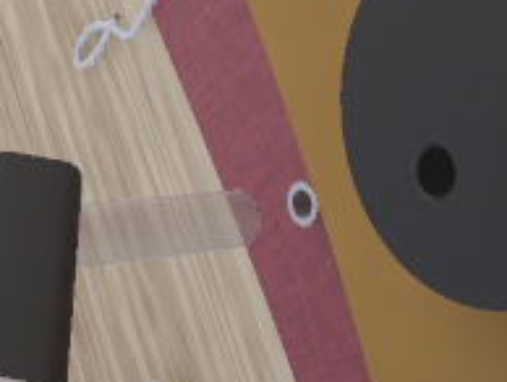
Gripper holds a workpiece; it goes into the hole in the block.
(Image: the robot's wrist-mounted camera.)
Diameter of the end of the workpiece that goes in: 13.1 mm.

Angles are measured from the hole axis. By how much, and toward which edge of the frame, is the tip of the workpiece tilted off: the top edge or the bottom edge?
2.5° toward the bottom edge
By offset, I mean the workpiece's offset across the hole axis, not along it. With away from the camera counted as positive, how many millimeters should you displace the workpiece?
-3.0 mm
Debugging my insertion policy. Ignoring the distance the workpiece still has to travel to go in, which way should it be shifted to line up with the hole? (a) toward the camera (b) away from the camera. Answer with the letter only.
a
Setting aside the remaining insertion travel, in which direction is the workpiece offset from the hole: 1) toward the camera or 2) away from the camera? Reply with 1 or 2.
2
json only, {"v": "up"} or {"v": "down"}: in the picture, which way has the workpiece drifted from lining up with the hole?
{"v": "down"}
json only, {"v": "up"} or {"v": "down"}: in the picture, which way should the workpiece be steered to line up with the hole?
{"v": "up"}
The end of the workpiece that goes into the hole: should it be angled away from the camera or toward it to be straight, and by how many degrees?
Toward the camera, 4.2°
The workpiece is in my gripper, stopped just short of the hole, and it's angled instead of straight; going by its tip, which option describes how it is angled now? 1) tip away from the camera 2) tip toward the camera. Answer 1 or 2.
1
